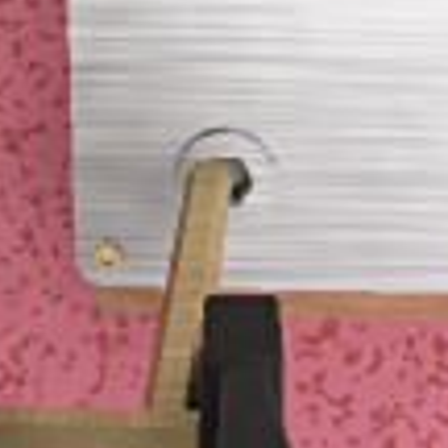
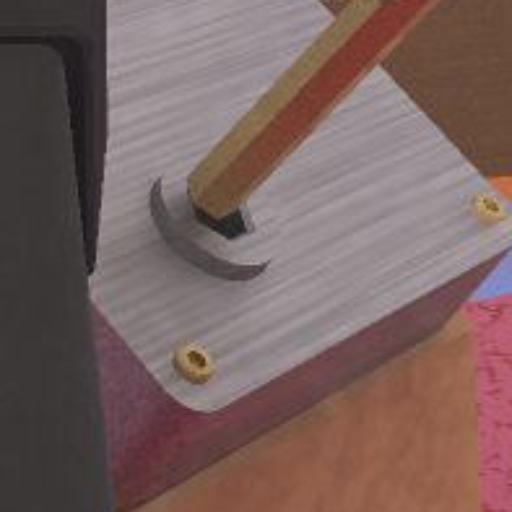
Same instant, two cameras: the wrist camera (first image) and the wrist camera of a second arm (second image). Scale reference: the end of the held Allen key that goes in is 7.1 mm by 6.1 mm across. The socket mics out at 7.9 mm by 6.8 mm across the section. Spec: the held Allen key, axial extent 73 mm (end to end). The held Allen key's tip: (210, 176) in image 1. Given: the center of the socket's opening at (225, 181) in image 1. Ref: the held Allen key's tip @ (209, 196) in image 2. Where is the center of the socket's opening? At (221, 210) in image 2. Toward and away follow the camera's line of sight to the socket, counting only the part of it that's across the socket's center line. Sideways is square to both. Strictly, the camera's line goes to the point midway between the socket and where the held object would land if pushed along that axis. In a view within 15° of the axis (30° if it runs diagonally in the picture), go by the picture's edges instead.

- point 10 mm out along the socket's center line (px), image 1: (223, 204)
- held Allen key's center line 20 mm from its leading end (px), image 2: (306, 93)
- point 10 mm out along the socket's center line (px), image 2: (265, 153)
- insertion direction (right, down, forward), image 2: [-0.50, 0.72, 0.48]
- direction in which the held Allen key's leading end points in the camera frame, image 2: [-0.54, 0.65, 0.53]
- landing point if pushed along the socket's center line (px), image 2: (201, 205)
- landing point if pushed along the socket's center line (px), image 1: (210, 172)
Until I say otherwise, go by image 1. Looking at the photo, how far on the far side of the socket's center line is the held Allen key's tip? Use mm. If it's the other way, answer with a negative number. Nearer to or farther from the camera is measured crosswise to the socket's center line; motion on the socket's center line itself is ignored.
-1
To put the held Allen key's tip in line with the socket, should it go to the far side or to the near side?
far side
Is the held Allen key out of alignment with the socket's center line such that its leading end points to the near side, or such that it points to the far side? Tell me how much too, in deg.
5.7° to the near side
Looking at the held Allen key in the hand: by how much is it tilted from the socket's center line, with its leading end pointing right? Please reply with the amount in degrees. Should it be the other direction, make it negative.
1.0
